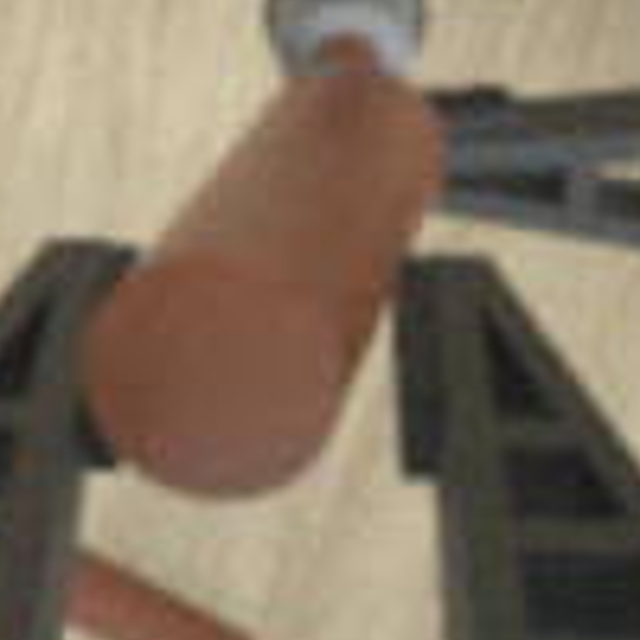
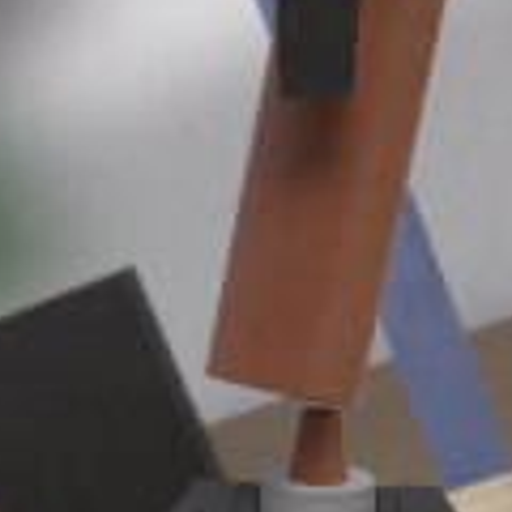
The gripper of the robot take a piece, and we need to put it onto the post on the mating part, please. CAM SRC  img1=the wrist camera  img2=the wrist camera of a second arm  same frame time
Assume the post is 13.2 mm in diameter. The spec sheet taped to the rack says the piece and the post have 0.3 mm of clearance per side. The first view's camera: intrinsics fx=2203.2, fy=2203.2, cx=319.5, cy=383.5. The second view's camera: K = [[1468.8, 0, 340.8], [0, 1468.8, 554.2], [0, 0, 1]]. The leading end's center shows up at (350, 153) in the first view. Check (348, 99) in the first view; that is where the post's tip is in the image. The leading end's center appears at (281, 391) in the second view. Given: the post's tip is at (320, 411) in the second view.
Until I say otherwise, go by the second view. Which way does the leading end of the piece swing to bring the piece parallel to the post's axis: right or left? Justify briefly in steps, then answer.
Leading end at (281, 391)
20 mm back along its center line: (321, 198)
If it were straight, that would be at (285, 193)
The difference has a component of 36.4 px right
At about 9.96 px/mm, that's 36.4 / 9.96 = 3.7 mm
Its tail end leans asin(3.7 / 20) = 11° that way, so its leading end points left
Final answer: Right

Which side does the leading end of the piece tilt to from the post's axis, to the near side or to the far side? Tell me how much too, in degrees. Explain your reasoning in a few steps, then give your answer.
If it were straight, the piece would be seen about 78° from end-on
It's seen about 88° from end-on
Its tail end leans 88 - 78 = 10° to the far side, so its leading end points to the near side
Final answer: 10 degrees to the near side

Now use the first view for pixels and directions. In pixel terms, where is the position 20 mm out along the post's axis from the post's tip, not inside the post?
(351, 205)

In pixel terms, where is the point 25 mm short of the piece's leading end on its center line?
(299, 236)

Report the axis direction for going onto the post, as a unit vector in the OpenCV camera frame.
[0.00, -0.52, 0.85]

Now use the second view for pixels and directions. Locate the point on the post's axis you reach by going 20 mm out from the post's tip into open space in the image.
(325, 215)

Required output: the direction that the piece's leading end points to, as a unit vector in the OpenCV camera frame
[-0.21, 0.97, 0.14]

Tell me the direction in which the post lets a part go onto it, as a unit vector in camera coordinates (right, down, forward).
[-0.03, 0.95, 0.31]

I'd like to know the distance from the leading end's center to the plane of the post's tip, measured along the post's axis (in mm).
2.1

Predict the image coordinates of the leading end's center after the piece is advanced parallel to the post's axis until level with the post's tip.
(281, 411)

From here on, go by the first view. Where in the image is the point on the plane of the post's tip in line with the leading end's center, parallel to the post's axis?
(349, 143)
